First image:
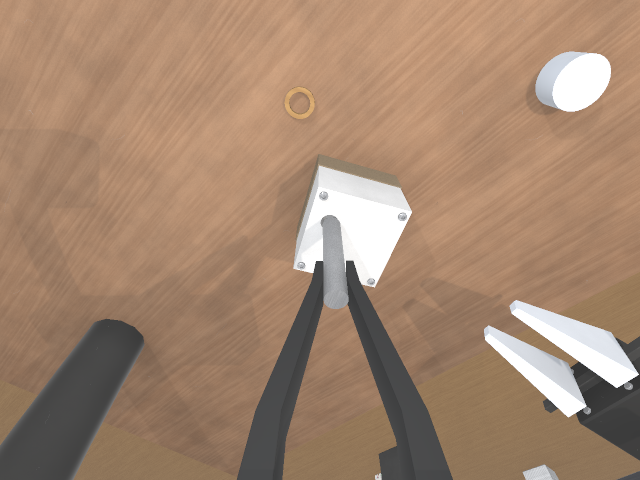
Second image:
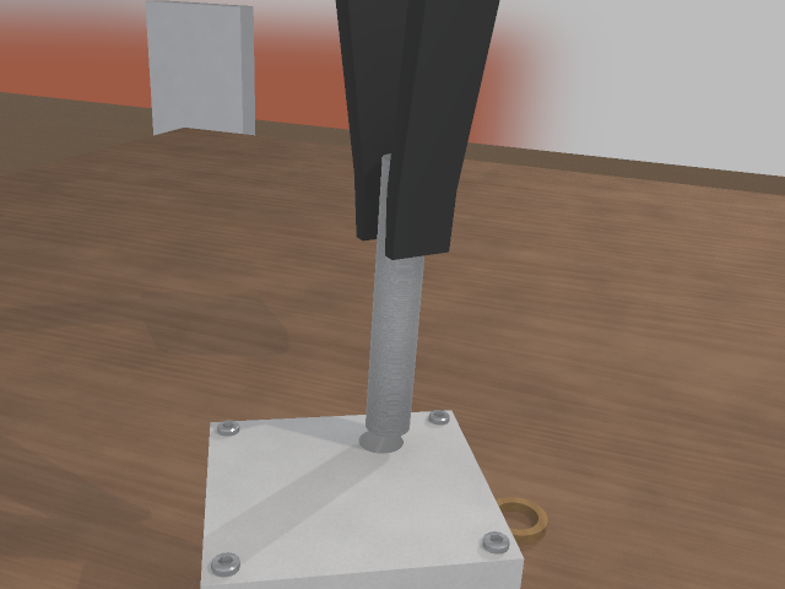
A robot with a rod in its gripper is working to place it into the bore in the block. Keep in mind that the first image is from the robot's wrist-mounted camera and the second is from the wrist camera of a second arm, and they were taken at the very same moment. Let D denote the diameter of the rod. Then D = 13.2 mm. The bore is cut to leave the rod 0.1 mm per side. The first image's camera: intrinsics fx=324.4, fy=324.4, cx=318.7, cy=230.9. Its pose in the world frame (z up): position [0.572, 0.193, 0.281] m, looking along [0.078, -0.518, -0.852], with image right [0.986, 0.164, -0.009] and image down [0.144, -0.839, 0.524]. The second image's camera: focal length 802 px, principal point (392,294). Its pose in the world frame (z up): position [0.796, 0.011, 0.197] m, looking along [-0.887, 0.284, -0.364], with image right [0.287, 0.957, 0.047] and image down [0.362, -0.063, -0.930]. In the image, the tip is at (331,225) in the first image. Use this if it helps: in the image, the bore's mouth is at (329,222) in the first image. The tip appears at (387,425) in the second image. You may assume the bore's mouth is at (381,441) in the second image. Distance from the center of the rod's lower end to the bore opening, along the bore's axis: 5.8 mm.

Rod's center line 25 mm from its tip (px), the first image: (332,243)
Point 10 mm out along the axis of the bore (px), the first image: (329,229)
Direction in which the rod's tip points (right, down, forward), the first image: [0.00, -0.51, 0.86]
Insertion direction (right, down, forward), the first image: [0.01, -0.52, 0.85]
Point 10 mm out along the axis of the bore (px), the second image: (382,411)
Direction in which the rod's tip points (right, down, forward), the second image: [-0.07, 0.93, 0.36]
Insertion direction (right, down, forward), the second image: [-0.05, 0.93, 0.36]
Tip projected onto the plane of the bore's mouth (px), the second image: (386,442)
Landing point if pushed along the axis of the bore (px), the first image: (331,221)
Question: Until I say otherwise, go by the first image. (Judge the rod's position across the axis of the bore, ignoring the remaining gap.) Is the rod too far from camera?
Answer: No
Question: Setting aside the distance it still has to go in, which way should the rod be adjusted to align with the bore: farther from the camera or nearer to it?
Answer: Farther
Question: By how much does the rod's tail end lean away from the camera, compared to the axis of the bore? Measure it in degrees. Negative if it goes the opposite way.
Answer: -1
